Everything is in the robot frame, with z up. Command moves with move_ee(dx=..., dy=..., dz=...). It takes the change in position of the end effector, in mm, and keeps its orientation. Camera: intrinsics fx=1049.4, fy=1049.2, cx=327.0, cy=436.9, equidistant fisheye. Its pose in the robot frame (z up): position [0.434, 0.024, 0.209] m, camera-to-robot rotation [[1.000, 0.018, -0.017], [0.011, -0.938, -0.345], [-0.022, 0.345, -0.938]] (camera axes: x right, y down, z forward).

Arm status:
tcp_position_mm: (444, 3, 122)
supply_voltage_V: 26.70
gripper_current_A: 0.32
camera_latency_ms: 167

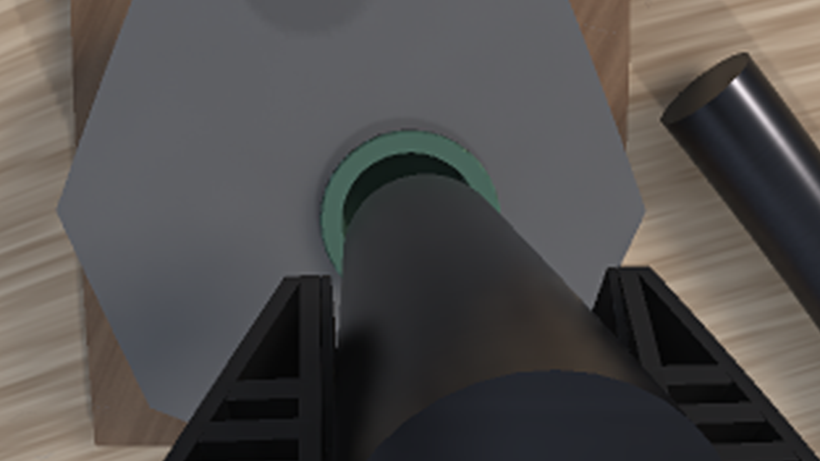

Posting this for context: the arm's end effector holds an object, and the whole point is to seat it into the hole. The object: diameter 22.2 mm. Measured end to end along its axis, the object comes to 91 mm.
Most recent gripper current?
0.32 A
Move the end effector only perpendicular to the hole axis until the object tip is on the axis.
move_ee(dx=0, dy=0, dz=0)
